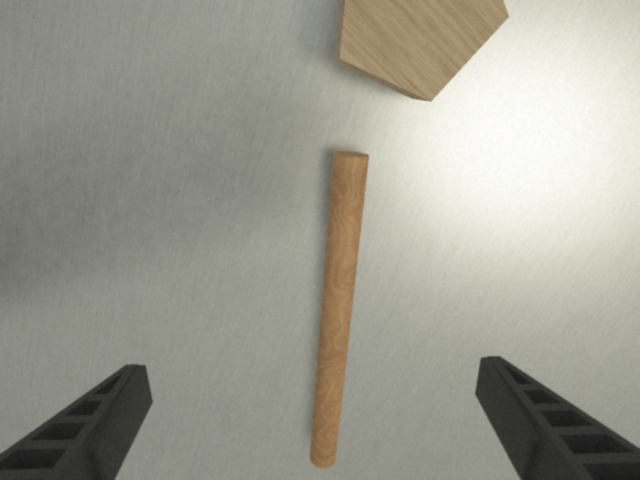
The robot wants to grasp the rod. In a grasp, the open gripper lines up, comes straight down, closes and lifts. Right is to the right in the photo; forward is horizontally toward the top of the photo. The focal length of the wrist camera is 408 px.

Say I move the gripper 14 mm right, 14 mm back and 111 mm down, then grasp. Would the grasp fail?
Yes.

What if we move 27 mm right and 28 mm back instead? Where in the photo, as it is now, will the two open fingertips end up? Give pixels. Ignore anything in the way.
(258, 459) and (554, 451)

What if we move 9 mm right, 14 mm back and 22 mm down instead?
(210, 372) and (473, 365)

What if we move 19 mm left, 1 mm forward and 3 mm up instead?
(68, 388) and (407, 380)

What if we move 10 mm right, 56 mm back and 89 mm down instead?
(248, 351) and (414, 348)
